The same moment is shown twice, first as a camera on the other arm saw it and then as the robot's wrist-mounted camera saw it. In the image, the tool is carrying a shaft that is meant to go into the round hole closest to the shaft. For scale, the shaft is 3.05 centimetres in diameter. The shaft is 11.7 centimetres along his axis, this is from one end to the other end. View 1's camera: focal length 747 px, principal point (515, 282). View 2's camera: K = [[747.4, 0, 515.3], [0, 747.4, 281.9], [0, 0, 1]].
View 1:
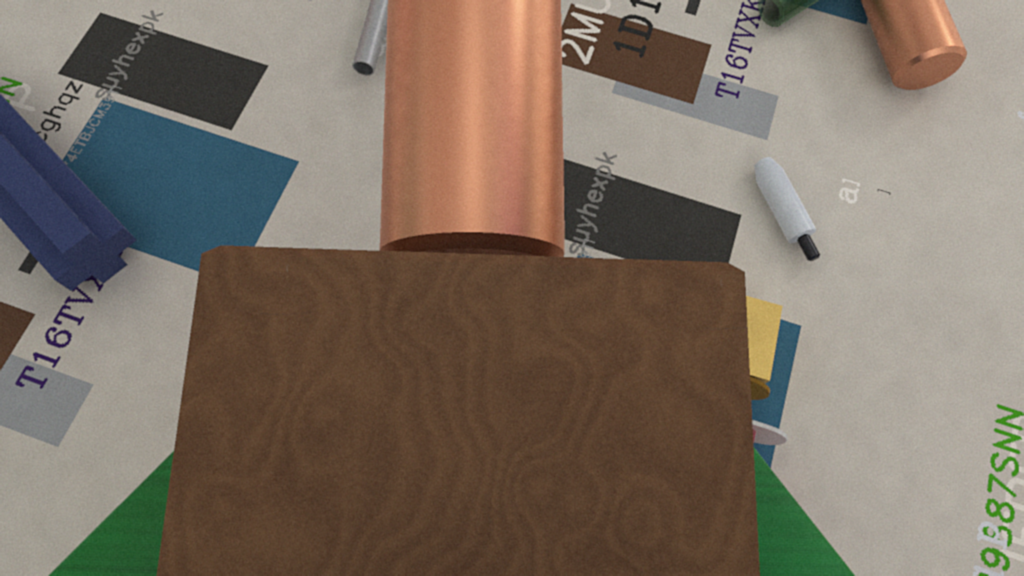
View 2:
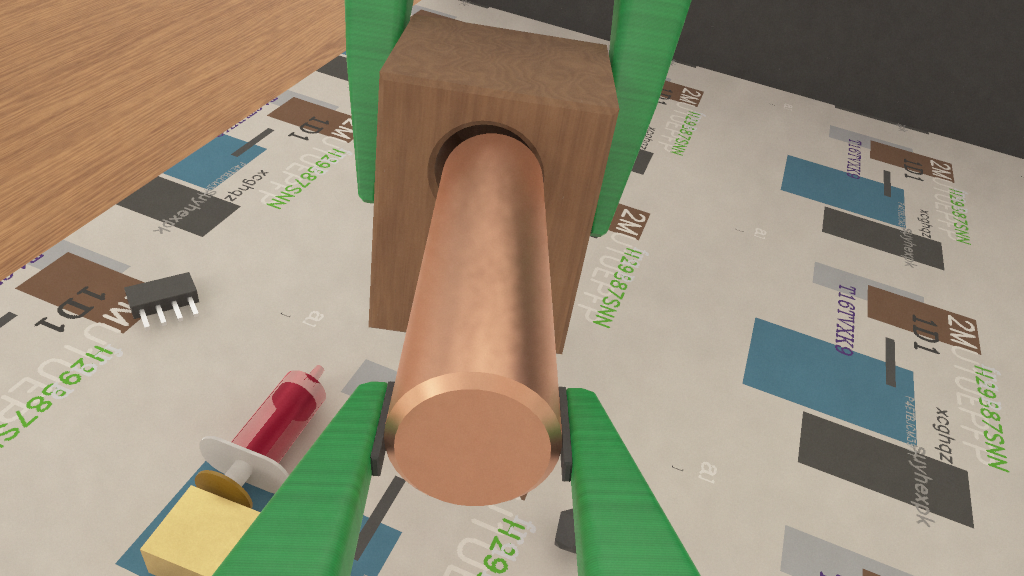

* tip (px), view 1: (472, 267)
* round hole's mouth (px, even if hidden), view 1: (485, 297)
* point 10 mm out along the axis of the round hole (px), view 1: (487, 240)
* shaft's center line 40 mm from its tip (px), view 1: (474, 44)
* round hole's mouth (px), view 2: (485, 176)
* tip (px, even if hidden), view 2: (492, 179)
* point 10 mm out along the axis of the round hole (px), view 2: (483, 191)
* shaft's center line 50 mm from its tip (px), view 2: (486, 258)
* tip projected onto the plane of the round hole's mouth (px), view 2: (493, 172)
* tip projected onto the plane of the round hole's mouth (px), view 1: (471, 295)
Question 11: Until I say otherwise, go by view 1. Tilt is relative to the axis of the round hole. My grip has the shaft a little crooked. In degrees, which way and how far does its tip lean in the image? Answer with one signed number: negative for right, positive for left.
-2°
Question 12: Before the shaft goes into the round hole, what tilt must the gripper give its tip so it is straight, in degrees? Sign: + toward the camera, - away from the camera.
+3°
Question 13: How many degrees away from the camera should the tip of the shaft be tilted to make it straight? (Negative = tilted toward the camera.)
-3°
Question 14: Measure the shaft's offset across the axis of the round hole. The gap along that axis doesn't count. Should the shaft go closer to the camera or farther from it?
Farther
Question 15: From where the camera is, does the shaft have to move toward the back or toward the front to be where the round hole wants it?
back
